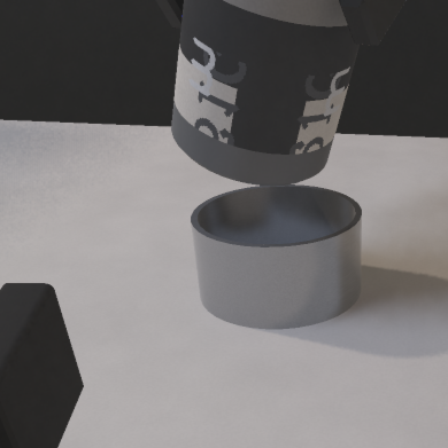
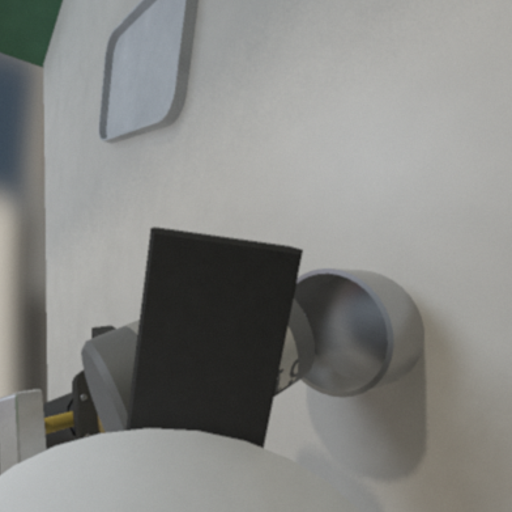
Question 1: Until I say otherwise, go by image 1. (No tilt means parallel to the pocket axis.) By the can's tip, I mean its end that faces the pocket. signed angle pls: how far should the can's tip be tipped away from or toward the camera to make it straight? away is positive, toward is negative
-13.4°
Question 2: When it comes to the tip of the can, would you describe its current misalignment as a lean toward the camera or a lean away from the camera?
Away
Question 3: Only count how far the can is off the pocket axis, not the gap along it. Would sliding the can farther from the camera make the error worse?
No
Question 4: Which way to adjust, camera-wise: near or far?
Far.
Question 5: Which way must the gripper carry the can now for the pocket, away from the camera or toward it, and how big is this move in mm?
Away from the camera, 7.8 mm.
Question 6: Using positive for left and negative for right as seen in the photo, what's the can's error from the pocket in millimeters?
+7.1 mm
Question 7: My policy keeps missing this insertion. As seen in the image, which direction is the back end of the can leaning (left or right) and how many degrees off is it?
Right, 13.5 degrees
